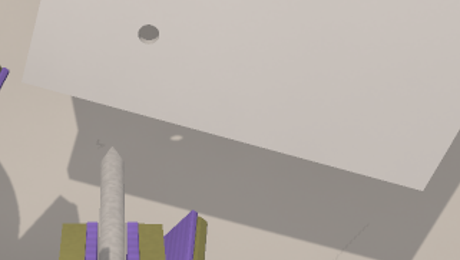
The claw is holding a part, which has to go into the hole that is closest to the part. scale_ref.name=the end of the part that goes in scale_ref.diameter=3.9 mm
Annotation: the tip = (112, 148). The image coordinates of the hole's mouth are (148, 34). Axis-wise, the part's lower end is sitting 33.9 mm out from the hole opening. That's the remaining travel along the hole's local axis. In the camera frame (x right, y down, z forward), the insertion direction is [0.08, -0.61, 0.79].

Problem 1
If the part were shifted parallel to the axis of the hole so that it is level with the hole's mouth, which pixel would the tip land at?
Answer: (125, 57)
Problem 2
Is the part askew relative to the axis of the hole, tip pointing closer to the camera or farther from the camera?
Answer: Farther
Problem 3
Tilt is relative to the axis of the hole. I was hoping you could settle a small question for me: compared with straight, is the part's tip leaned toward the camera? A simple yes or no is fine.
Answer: No
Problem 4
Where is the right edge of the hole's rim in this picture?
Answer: (159, 35)
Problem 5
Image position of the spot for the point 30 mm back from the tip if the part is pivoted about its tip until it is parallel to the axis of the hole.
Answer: (97, 257)
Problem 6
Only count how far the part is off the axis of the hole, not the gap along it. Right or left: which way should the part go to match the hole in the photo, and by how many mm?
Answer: Right, 4.2 mm
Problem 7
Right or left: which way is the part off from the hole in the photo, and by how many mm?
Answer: Left, 4.2 mm
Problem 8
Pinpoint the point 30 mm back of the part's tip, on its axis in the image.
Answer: (112, 242)
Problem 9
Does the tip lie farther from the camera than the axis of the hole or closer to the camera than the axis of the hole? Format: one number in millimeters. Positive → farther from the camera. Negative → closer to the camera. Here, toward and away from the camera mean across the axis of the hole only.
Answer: 5.8
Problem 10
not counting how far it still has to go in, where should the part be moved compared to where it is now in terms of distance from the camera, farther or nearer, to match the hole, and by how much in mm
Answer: nearer, 5.8 mm
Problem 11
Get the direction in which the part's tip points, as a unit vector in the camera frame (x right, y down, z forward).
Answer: [0.01, -0.53, 0.85]
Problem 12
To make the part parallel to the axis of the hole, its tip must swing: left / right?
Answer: Right
